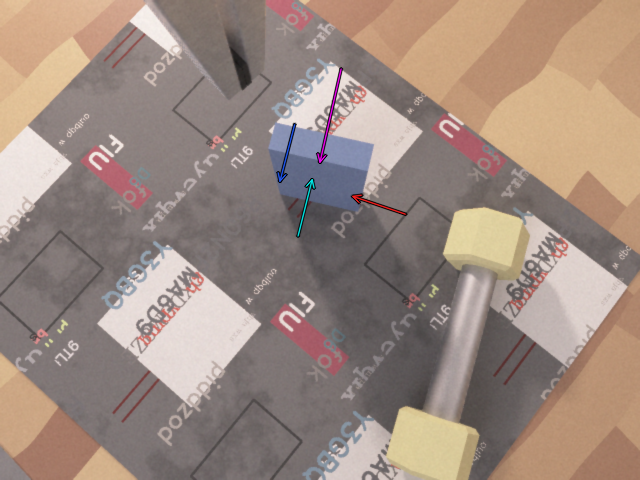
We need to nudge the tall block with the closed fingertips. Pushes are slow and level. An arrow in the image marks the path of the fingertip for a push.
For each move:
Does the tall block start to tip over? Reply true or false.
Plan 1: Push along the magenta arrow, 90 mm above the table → true
